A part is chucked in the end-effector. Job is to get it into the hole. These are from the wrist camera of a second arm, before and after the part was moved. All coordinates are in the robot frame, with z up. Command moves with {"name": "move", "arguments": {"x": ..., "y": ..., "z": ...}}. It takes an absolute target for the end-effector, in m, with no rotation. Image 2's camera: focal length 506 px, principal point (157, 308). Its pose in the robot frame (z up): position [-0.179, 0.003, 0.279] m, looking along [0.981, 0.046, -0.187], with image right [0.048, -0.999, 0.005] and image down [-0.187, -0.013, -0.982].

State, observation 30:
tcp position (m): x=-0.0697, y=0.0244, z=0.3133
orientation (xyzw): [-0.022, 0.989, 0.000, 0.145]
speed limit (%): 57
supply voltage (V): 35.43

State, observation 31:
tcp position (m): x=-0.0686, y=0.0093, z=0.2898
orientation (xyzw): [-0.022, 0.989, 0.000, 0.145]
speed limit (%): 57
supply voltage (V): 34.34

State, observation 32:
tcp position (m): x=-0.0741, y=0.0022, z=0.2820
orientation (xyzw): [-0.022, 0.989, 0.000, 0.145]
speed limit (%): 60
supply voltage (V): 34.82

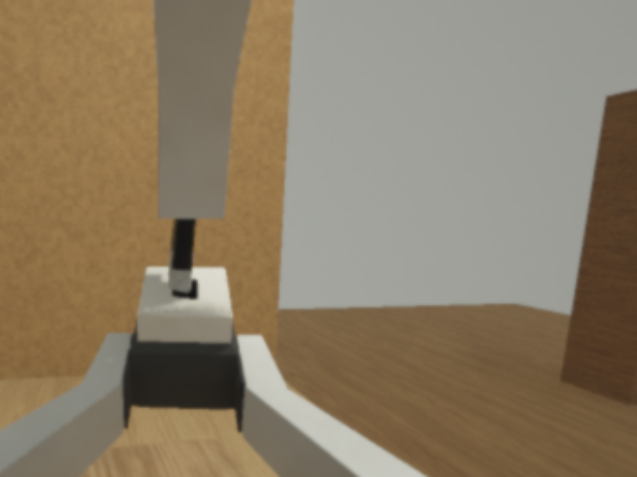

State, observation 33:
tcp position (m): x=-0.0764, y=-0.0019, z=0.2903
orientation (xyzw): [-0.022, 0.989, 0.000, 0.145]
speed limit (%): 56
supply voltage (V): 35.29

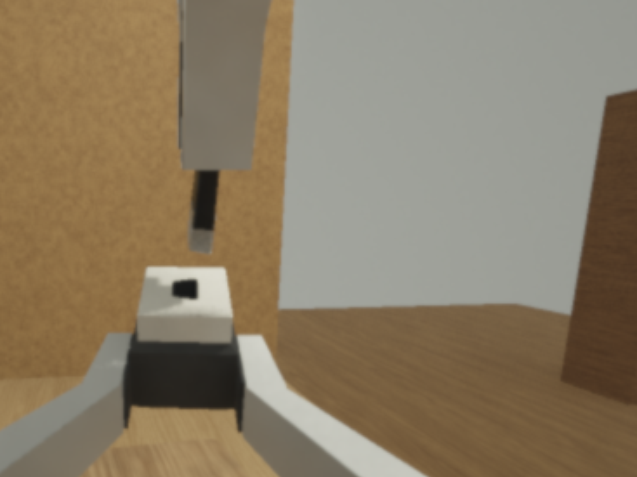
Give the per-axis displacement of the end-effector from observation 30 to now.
x=-0.0067, y=-0.0263, z=-0.0230
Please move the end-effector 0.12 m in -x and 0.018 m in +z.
{"name": "move", "arguments": {"x": -0.1964, "y": -0.0019, "z": 0.3083}}
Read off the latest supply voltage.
35.29 V
